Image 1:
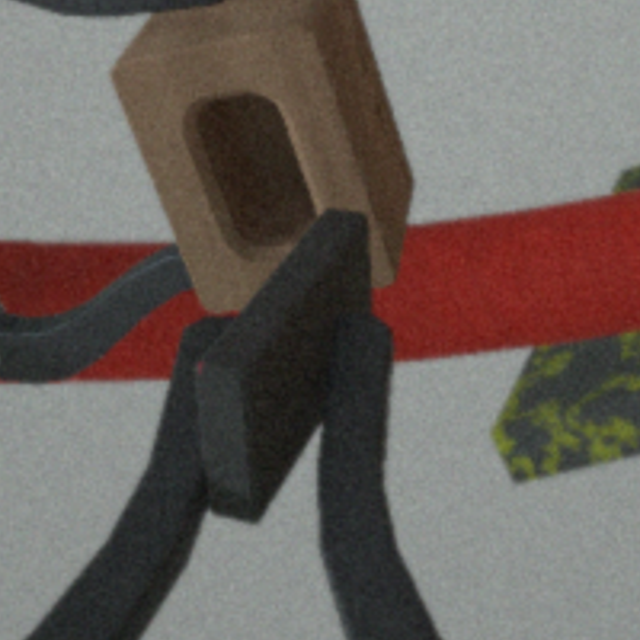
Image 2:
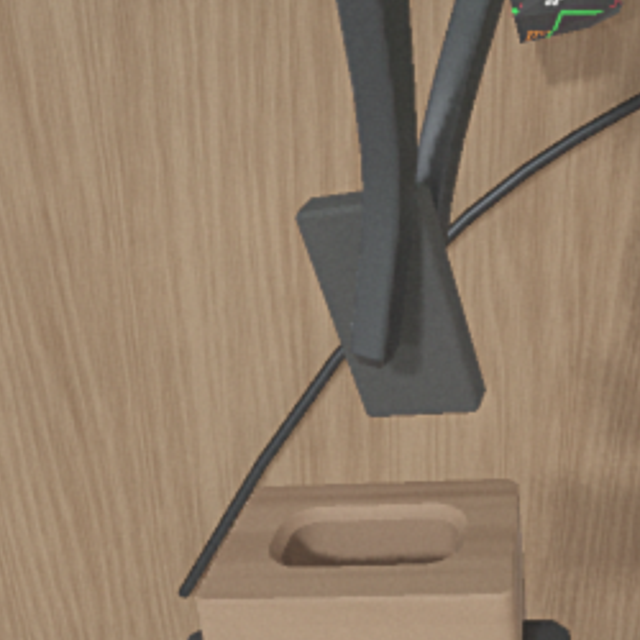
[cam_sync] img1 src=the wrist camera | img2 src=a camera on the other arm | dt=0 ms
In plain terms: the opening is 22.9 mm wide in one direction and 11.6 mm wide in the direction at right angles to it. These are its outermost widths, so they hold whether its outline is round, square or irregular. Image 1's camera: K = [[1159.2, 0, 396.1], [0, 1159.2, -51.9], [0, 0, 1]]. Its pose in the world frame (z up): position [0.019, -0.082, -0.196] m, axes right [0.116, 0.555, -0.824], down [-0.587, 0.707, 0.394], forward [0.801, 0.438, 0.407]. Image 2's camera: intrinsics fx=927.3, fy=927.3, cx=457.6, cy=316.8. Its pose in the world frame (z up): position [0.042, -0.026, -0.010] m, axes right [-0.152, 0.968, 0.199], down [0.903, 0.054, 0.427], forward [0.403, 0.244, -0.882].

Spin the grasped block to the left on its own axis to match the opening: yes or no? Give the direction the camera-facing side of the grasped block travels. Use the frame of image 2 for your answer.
no

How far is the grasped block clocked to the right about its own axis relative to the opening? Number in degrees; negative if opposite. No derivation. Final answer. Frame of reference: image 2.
-12.0

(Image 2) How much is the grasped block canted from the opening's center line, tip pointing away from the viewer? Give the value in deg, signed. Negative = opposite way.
8.5

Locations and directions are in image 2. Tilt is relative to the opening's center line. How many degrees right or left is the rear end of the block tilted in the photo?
10.6° left.

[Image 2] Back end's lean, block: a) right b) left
b

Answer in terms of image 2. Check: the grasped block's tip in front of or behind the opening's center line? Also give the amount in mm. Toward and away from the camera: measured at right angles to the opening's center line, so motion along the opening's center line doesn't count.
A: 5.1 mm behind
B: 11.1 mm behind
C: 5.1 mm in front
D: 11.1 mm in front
B

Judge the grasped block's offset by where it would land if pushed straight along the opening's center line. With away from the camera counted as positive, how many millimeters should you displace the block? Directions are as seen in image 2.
-11.1 mm

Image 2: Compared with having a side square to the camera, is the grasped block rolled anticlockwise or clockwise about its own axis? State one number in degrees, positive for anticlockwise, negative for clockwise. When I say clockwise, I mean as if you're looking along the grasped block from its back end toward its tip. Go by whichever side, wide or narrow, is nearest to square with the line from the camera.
-26.6
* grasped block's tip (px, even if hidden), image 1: x=351, y=272
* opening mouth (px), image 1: x=255, y=179
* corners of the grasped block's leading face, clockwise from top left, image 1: x=330, y=210, x=365, y=214, x=371, y=333, x=337, y=327
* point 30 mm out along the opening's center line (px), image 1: x=188, y=338
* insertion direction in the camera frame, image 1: [0.12, -0.37, 0.92]
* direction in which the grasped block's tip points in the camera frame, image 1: [0.33, -0.26, 0.91]
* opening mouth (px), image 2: x=368, y=533
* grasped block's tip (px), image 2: x=426, y=405
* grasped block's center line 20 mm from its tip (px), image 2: x=387, y=281
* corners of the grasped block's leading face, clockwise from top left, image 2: x=381, y=398, x=483, y=393, x=476, y=412, x=371, y=417
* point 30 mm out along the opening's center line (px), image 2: x=341, y=320
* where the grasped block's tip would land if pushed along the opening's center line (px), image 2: x=434, y=483
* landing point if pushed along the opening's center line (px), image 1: x=366, y=211

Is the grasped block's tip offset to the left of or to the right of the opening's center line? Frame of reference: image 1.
right

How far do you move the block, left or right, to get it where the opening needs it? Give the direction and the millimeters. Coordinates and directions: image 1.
14.8 mm left
